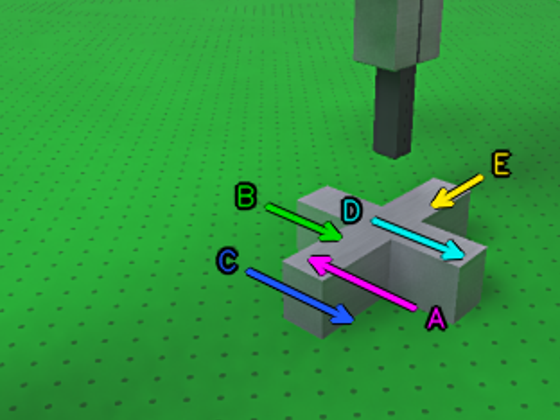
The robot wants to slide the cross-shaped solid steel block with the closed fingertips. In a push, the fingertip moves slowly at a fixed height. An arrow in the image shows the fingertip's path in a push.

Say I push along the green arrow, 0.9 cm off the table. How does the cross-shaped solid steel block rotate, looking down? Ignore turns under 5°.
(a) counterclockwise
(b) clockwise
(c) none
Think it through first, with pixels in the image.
The push goes from (268, 206) to (337, 236).
In the image, it goes mostly right.
The center of mass is at (384, 249). Projected to the push's height, it's at (384, 256).
The push's line passes through the center of mass.
Pushing right, through the center of mass, slides it with almost no turn.
Answer: c
